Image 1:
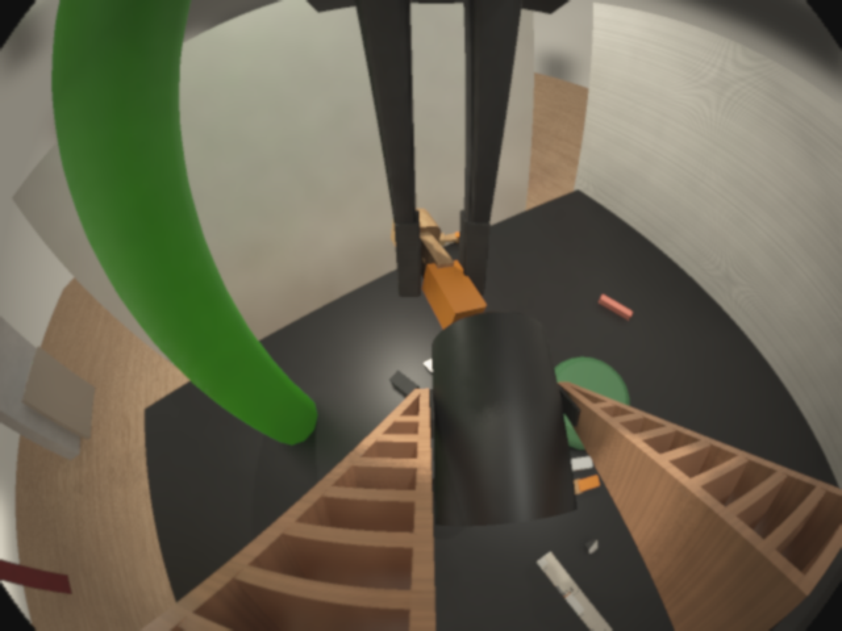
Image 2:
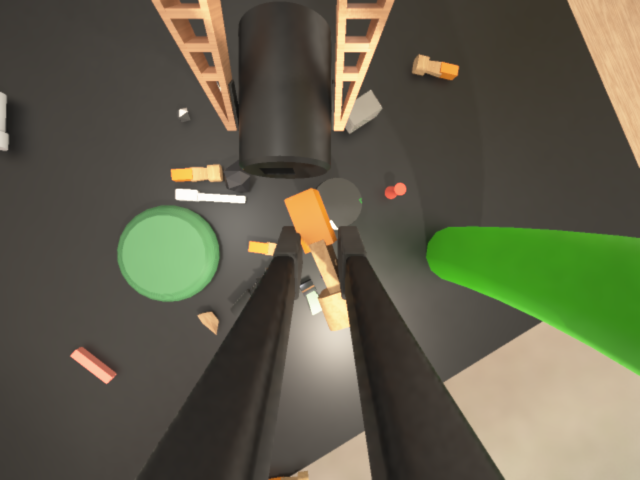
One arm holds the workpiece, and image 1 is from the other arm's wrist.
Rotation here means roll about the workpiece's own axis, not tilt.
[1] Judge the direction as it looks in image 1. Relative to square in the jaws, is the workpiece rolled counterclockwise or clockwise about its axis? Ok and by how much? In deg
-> clockwise, 10.9°
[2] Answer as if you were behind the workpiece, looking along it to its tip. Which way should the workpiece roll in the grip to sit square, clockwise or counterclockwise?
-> clockwise
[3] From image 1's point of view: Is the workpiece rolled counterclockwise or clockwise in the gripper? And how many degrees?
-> clockwise, 10.9°
